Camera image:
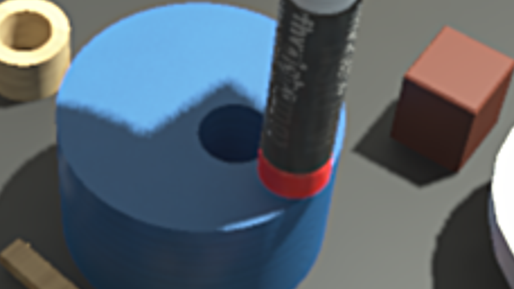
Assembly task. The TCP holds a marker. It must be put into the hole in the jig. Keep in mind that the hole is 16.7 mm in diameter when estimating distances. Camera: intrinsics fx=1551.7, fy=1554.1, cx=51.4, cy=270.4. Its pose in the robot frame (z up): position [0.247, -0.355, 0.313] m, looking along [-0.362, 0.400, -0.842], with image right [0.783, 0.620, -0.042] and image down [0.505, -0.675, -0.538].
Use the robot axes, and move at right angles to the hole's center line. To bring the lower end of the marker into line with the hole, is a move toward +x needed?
no
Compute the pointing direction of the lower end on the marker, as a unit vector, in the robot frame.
[0.02, -0.05, -1.00]
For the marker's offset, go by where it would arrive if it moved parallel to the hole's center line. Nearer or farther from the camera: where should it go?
farther
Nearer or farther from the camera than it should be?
nearer
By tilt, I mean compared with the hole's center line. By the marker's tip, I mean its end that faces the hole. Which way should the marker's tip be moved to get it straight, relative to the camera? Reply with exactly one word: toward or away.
away
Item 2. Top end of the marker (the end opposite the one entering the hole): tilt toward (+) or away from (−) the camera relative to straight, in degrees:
-3°
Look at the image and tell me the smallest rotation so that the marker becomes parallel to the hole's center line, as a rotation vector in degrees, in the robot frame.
[3, 1, 0]
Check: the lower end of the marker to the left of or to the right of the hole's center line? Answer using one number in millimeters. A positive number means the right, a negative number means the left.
13.3
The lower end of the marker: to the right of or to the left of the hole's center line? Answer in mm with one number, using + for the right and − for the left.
13.3
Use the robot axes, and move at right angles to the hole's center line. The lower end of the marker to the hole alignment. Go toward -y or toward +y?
+y
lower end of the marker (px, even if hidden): (292, 172)
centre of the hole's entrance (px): (235, 133)
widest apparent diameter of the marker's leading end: 63 px
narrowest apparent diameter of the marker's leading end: 48 px
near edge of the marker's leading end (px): (290, 197)
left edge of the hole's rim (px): (197, 129)
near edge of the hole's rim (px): (231, 163)
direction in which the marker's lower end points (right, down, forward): [0.03, 0.58, 0.81]
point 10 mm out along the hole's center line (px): (238, 104)
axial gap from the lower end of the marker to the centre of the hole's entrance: 1.6 mm
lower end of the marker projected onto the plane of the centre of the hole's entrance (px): (292, 177)
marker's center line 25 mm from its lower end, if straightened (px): (303, 99)
